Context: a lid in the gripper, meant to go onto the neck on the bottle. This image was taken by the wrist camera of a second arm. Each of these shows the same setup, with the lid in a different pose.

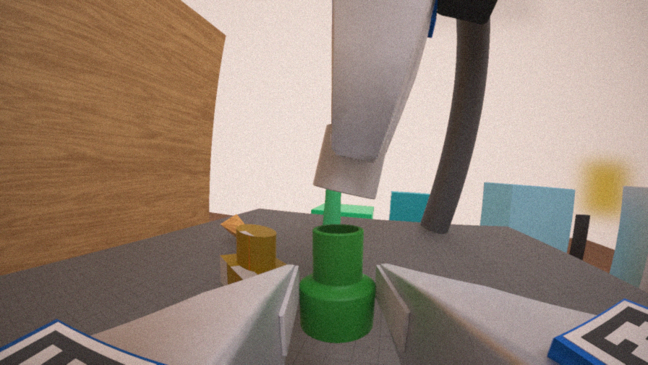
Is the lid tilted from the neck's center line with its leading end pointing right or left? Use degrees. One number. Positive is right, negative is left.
-13
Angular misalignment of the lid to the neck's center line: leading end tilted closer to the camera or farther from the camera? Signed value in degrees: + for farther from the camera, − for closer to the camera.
-2
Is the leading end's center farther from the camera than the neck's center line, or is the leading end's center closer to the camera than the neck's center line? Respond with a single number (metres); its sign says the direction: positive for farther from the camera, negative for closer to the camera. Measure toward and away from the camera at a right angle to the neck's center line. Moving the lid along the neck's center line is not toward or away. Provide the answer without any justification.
0.0006
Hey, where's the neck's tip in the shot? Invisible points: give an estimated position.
[338, 228]
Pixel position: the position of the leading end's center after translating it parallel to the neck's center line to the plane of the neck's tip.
[343, 228]

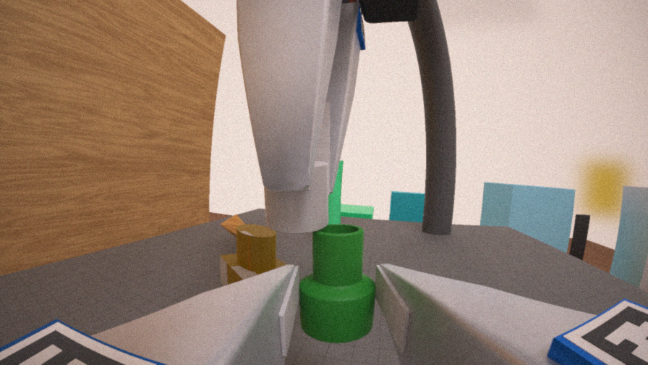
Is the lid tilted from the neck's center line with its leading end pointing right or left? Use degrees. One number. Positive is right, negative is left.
1
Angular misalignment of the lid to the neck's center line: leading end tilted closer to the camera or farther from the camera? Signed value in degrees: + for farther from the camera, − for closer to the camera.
8
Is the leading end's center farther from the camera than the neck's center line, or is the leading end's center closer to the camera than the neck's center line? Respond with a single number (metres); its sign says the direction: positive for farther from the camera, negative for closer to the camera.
0.0027
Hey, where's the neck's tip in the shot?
[338, 228]
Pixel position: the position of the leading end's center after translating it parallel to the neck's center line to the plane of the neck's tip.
[297, 227]

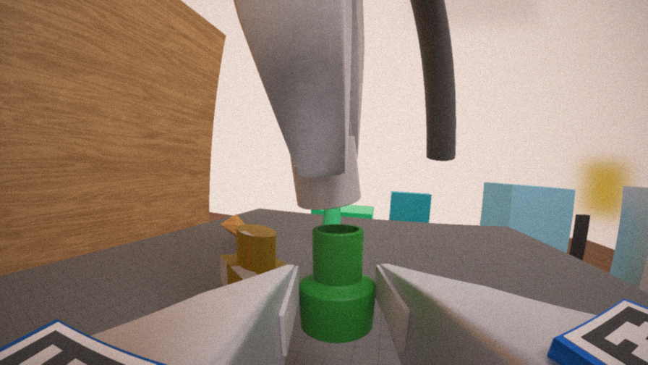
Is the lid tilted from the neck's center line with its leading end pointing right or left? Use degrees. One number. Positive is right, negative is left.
7
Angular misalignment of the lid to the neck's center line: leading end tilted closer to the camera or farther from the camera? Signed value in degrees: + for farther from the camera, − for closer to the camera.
8
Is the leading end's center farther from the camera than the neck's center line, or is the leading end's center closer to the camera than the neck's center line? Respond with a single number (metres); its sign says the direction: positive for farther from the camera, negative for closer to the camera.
0.0006
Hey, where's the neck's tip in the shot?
[338, 228]
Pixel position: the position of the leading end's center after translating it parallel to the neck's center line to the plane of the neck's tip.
[329, 228]

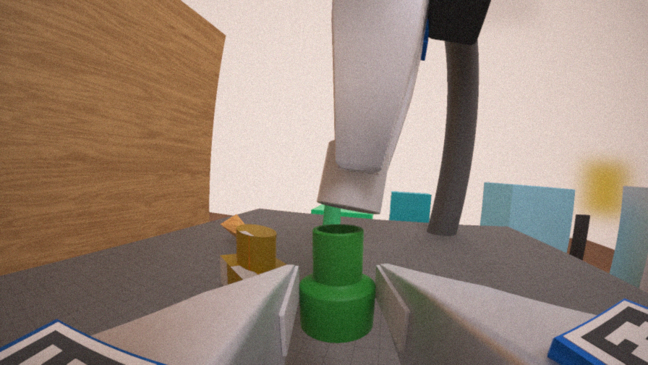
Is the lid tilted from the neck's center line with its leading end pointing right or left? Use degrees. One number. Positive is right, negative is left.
-11
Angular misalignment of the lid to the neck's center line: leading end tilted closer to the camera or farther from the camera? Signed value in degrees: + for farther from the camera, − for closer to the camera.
-11
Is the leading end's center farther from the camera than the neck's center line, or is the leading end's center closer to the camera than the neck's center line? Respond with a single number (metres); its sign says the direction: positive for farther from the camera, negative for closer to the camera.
-0.0006
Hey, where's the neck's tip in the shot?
[338, 228]
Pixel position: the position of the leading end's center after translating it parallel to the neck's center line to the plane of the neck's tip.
[347, 229]
